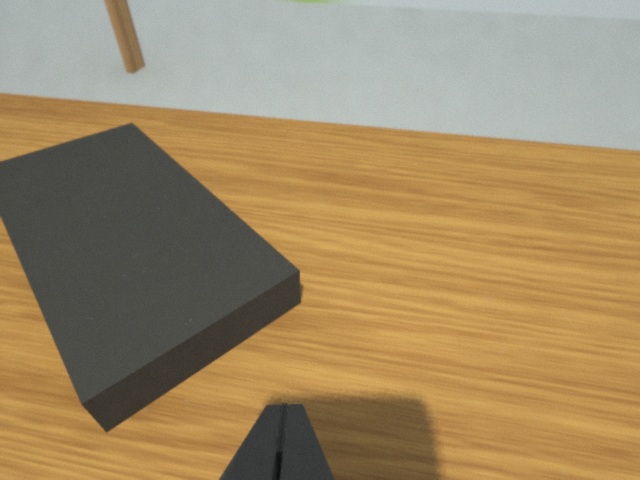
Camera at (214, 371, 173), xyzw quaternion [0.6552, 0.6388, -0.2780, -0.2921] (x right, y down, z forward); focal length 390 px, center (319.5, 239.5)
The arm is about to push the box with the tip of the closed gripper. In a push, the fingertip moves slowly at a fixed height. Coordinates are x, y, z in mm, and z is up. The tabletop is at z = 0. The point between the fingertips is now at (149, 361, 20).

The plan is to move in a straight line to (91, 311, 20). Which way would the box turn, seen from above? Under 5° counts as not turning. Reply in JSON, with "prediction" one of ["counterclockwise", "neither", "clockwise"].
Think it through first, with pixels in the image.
The push goes from (285, 418) to (188, 301).
In the image, it goes mostly up.
The center of mass is at (123, 228). Projected to the push's height, it's at (119, 219).
The push's line passes through the center of mass.
Pushing up, through the center of mass, slides it with almost no turn.
Answer: {"prediction": "neither"}
